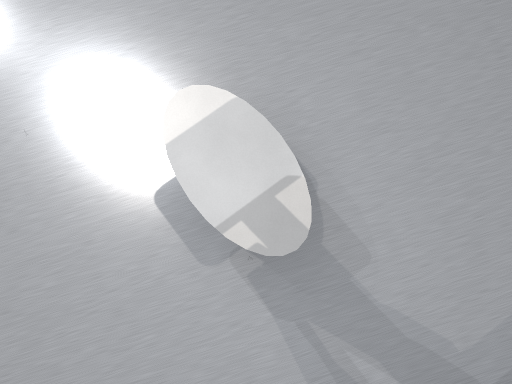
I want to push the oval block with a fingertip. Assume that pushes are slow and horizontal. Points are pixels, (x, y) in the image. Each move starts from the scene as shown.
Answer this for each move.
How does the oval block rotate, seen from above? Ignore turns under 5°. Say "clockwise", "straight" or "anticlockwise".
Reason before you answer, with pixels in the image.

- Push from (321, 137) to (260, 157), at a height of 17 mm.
Center of mass: (237, 171)
Looking along the push, its line passes 3 mm right of the center of mass.
That leaves almost no lever to turn it.
Answer: straight

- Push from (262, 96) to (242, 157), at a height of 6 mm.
Center of mass: (237, 171)
The line of the push goes through the center of mass.
That leaves almost no lever to turn it.
Answer: straight

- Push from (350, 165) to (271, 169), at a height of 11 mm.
Center of mass: (237, 171)
The line of the push goes through the center of mass.
That leaves almost no lever to turn it.
Answer: straight
